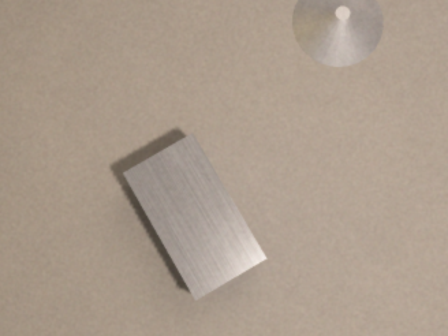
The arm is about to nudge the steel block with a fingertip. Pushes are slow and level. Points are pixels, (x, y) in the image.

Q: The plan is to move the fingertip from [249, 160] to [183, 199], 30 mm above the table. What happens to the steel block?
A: It slides, and turns counterclockwise by about 15° (seen from above).
